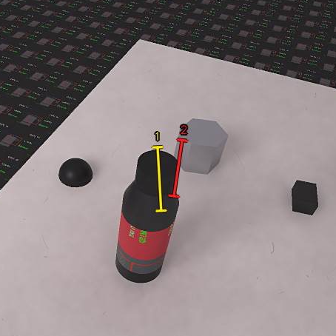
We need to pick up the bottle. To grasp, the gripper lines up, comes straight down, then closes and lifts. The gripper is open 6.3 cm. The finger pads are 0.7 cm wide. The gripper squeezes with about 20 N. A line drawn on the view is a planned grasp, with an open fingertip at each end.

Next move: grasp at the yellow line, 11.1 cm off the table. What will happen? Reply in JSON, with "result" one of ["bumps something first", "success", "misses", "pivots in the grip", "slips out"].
{"result": "success"}
